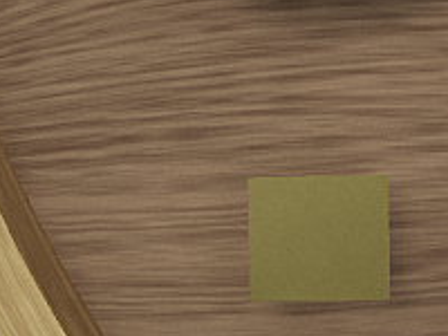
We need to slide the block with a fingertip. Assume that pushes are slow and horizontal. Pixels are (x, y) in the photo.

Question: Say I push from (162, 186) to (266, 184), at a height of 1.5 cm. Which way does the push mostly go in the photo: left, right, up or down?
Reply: right

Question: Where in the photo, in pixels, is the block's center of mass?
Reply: (319, 235)

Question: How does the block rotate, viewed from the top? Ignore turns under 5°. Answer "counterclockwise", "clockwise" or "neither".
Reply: clockwise
